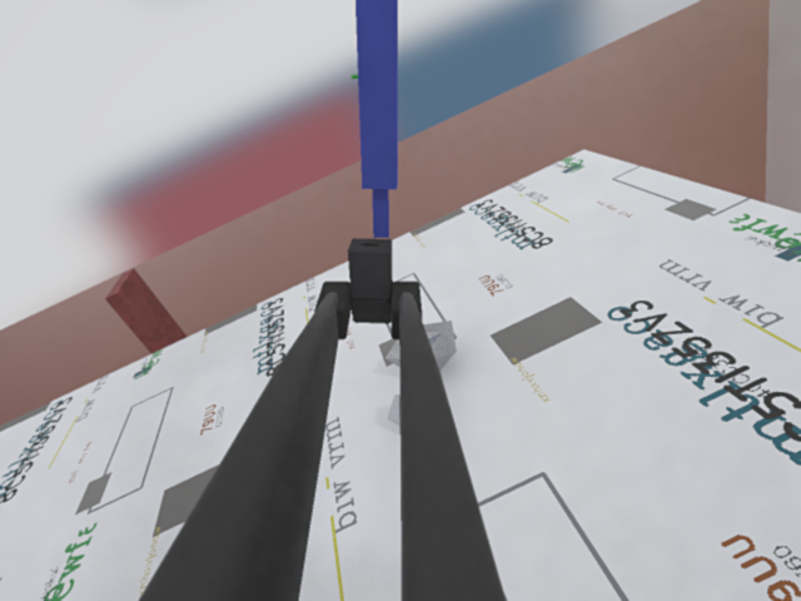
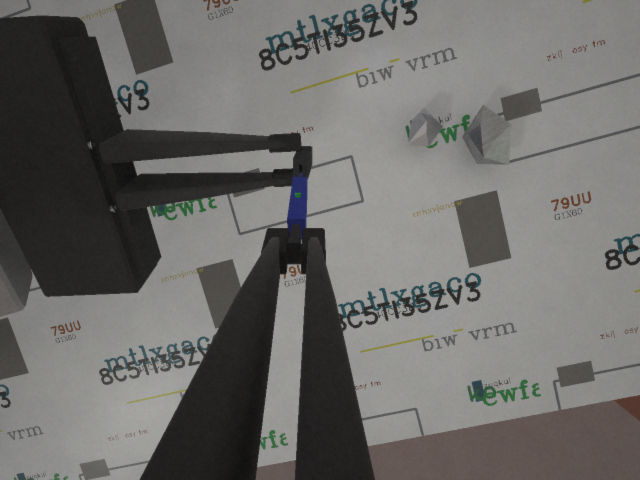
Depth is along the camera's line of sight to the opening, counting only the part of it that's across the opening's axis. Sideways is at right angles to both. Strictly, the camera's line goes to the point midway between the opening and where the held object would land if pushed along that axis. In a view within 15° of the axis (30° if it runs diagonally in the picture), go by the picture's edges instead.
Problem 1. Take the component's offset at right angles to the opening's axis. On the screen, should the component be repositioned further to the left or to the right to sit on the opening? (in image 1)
It should be repositioned further to the left.
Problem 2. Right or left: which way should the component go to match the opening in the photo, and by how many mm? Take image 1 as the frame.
Left, 3.0 mm
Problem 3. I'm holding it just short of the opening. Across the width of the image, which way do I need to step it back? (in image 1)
To the left.
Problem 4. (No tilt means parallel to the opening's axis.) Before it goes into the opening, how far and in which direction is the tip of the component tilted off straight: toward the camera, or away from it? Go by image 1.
5° toward the camera
